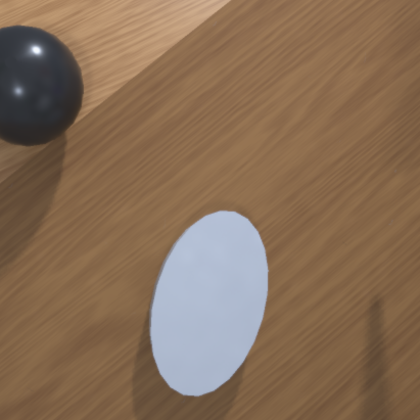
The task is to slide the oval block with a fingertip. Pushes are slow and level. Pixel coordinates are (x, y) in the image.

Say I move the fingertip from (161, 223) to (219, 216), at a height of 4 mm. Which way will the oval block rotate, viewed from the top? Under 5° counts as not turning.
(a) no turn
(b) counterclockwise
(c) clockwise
c
